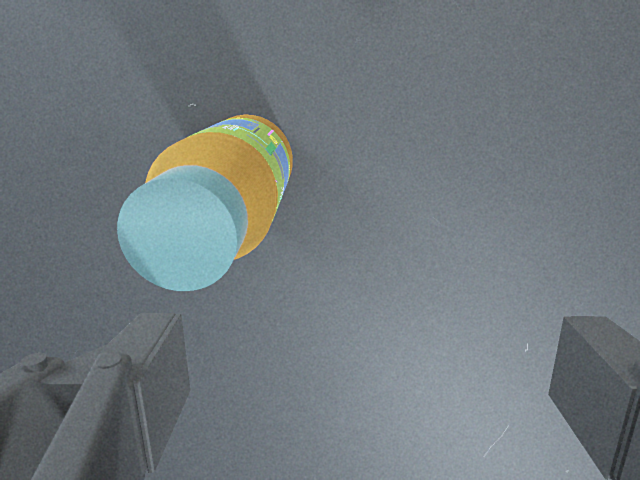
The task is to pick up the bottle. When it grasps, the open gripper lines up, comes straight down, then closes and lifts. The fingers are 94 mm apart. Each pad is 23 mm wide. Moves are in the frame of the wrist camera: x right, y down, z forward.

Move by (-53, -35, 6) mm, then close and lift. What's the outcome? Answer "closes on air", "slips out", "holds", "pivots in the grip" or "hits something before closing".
holds
